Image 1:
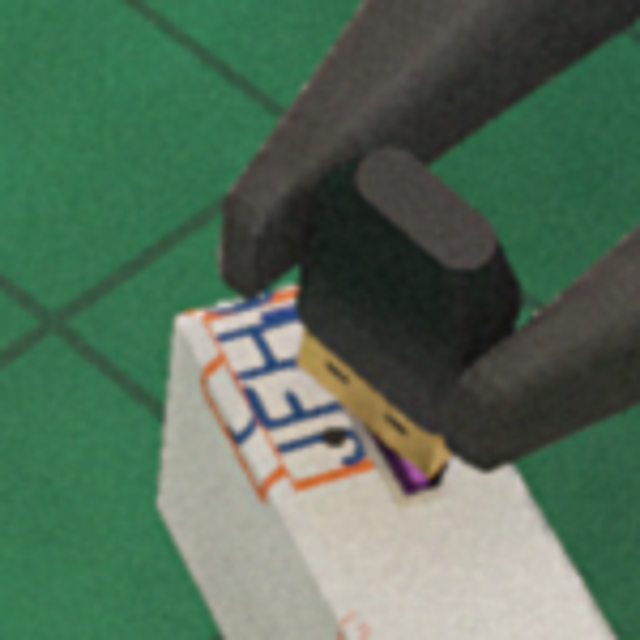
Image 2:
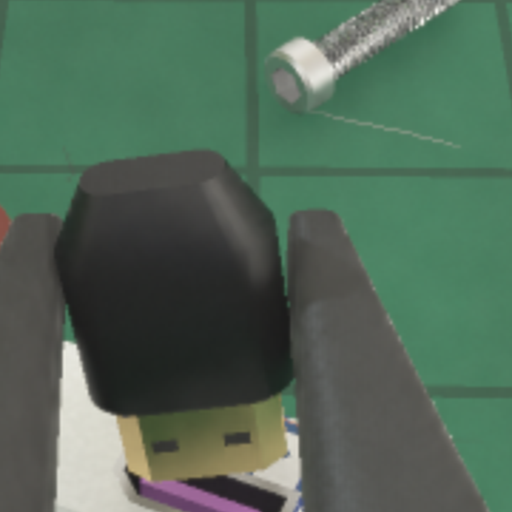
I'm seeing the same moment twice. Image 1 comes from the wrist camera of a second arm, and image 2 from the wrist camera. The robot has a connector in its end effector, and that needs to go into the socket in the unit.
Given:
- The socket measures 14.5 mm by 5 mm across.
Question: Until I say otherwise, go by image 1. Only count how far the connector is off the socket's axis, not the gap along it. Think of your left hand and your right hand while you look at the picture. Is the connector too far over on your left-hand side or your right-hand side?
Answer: It's too far over on the left-hand side.
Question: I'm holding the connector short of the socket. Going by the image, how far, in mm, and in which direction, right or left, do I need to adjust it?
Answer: 1.3 mm, right
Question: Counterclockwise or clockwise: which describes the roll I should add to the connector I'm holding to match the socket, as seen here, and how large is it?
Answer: Clockwise, 24.2°.
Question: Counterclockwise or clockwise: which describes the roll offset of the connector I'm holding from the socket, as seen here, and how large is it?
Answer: Counterclockwise, 24.2°.
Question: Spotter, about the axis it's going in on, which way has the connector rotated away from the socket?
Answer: Counterclockwise
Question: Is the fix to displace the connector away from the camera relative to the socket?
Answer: Yes
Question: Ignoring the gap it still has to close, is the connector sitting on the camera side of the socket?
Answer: Yes
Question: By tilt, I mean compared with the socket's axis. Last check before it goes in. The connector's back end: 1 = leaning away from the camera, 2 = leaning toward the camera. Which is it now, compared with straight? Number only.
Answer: 2
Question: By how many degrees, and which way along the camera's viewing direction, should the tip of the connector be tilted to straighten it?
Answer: 13.8° toward the camera
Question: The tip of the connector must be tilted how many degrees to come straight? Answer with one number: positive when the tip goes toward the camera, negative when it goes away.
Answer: +13.8°
